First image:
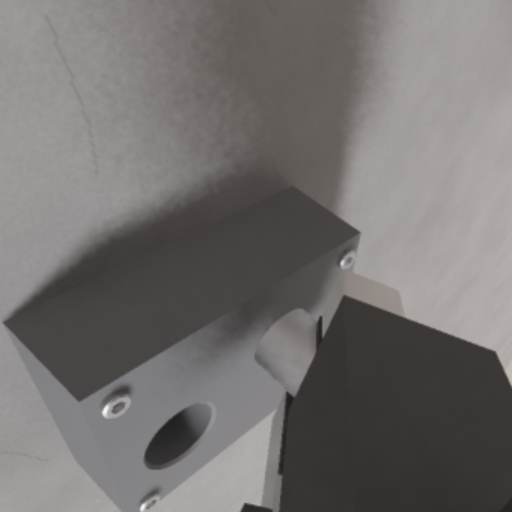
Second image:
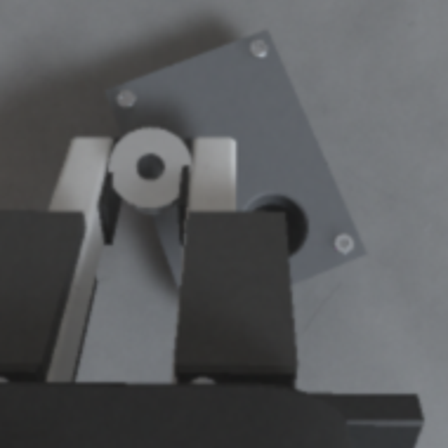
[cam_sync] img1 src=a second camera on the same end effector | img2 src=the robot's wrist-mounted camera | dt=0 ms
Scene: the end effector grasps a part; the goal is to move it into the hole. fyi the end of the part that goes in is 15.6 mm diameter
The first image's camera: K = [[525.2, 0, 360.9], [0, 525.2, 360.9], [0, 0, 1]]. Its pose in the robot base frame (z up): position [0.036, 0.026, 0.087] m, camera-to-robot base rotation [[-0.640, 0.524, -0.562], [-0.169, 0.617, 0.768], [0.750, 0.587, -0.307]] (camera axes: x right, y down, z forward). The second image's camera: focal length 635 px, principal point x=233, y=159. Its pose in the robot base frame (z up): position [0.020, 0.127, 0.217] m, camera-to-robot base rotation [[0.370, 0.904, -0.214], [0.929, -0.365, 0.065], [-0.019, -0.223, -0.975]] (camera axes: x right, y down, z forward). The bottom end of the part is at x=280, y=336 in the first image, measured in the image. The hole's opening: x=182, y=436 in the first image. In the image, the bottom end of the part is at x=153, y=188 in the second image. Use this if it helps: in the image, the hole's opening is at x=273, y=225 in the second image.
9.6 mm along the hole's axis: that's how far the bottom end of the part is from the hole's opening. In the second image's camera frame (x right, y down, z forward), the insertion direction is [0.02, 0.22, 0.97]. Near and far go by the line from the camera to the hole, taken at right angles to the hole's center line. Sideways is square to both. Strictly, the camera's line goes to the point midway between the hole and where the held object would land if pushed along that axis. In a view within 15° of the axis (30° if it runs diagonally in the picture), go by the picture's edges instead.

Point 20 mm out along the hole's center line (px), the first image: x=237, y=490
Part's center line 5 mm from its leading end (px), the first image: x=296, y=350
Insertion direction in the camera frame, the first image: [-0.75, -0.59, 0.31]
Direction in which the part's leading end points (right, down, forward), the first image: [-0.73, -0.65, 0.21]
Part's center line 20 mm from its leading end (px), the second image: x=151, y=171
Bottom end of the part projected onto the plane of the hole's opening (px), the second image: x=158, y=194
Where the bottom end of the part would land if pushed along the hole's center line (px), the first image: x=251, y=311
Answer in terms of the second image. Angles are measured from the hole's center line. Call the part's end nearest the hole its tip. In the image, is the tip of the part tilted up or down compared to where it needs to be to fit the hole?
down
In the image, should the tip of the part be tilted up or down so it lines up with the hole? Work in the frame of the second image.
up
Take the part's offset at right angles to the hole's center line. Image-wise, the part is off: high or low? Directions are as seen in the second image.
High
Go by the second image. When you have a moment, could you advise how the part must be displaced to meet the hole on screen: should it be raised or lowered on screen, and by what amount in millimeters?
Lowered, 9.7 mm
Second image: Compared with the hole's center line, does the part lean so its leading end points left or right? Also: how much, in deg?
Left, 6°
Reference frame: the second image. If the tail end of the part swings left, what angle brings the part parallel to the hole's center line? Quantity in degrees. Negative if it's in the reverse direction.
6
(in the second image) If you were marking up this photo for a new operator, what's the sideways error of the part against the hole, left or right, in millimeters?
Left, 35.2 mm
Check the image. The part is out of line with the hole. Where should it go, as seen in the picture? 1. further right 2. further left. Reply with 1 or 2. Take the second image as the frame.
1
